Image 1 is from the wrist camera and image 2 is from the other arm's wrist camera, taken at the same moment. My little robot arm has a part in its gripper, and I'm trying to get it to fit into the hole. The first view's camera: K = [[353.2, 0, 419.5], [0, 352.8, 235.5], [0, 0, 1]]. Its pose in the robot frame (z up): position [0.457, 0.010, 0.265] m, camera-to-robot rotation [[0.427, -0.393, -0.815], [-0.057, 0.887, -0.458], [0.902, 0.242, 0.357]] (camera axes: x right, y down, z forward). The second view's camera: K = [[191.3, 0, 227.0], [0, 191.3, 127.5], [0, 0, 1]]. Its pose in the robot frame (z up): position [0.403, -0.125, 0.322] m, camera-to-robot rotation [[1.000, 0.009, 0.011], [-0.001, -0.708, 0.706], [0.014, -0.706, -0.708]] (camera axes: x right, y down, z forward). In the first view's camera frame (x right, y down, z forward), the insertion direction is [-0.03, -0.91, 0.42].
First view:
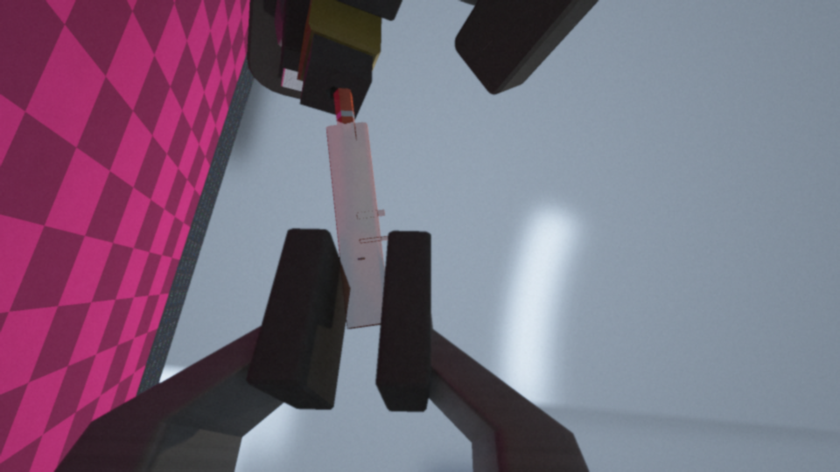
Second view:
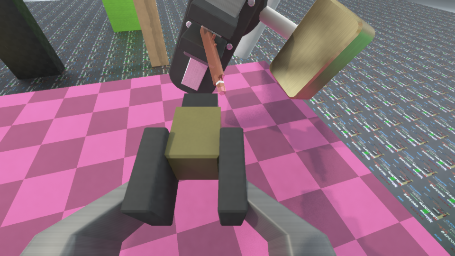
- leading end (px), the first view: [343, 92]
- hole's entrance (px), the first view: [334, 93]
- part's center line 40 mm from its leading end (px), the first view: [364, 282]
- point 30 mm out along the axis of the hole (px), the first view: [324, 201]
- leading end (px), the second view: [222, 93]
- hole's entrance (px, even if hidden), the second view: [202, 105]
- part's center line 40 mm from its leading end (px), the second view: [206, 35]
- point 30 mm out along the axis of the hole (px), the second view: [207, 66]
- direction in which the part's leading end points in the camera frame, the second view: [0.23, 0.88, -0.43]
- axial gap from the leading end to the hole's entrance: 8.0 mm
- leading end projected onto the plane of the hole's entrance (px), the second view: [222, 105]
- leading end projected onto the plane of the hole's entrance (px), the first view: [345, 65]
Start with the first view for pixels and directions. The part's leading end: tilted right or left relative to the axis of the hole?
left
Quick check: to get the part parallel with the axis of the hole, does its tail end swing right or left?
left
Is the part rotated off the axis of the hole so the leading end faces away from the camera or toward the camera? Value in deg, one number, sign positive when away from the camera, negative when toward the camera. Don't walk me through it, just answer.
-16
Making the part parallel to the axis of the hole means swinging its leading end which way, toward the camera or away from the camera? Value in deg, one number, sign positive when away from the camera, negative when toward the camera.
+16
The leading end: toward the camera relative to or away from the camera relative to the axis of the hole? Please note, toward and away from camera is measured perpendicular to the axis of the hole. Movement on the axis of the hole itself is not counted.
toward
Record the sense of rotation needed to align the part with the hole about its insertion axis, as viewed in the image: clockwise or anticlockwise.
clockwise
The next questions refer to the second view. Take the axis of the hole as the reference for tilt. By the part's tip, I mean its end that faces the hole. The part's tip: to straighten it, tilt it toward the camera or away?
Toward, by 12°.
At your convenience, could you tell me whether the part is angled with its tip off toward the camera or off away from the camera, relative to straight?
Away
